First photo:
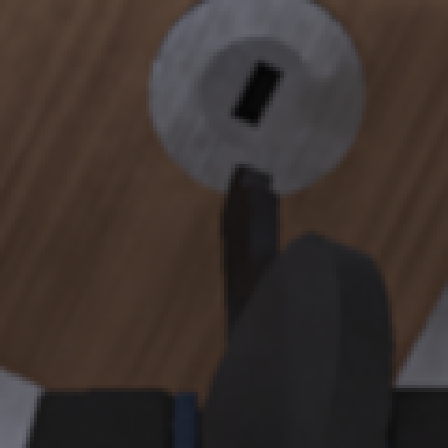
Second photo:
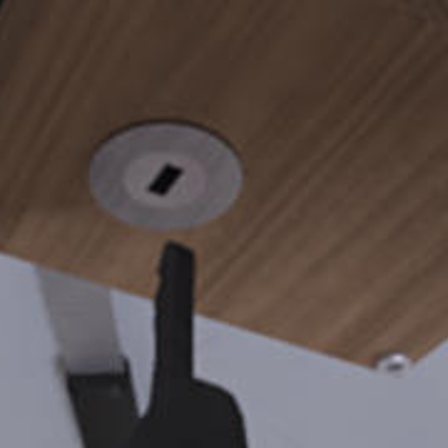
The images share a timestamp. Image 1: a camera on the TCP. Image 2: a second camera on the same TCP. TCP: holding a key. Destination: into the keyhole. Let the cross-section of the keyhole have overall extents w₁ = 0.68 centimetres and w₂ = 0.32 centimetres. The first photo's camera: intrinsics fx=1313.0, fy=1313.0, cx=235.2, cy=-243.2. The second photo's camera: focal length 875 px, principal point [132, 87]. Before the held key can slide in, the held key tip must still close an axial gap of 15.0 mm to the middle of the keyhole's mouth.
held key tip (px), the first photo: [246, 177]
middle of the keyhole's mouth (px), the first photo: [257, 93]
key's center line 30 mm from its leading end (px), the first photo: [265, 378]
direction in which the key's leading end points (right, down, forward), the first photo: [-0.04, -0.17, 0.98]
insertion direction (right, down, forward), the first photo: [-0.01, -0.08, 1.00]
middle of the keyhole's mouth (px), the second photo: [165, 180]
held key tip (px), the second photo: [175, 247]
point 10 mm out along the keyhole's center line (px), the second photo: [164, 232]
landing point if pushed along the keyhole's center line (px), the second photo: [174, 166]
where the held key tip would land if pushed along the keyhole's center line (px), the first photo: [244, 121]
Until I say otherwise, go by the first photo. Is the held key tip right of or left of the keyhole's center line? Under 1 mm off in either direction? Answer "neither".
left
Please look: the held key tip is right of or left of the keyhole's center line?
left
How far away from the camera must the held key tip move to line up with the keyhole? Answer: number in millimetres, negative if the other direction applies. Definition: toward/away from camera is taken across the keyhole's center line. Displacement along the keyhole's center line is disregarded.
-3.0
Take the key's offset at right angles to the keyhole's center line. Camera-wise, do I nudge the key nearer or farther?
nearer
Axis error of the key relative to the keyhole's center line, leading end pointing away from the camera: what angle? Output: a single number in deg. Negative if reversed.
-6
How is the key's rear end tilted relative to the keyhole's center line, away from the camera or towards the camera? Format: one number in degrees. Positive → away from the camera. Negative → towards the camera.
6
